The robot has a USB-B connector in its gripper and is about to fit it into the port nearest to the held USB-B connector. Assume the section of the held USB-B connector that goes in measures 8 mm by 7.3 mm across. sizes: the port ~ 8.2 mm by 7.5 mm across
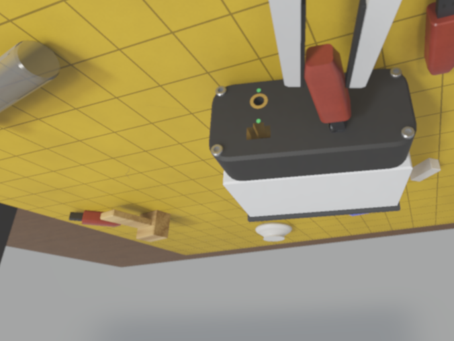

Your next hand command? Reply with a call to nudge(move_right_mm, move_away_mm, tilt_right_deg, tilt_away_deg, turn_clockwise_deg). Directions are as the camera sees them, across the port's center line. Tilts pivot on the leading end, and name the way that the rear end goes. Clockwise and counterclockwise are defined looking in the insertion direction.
nudge(-1.1, -0.3, 8, 0, -3)
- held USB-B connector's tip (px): (339, 123)
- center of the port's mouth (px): (337, 125)
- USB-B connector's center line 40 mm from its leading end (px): (323, 70)
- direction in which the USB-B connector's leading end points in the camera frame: [0.24, 0.42, 0.87]
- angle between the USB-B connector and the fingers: 15°
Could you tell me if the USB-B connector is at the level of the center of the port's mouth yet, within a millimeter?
yes
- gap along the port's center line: 0.0007 m
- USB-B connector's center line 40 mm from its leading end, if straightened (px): (337, 69)
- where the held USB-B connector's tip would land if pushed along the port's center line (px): (339, 124)
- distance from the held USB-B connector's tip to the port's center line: 0.0011 m
